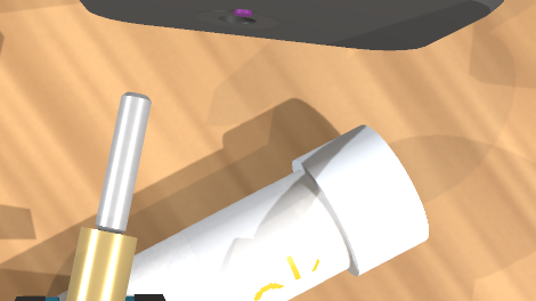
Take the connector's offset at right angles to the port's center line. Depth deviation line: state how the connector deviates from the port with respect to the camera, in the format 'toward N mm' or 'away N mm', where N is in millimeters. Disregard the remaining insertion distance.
away 13.7 mm
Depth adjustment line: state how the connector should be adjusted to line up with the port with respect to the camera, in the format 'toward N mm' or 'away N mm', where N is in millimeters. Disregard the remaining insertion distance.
toward 13.7 mm
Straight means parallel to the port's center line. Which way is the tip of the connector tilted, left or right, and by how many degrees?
Right, 5 degrees
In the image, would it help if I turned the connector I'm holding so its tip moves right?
No
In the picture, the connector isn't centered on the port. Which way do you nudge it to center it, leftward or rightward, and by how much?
Rightward, 11.0 mm
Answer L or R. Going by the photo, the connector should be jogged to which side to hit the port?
R
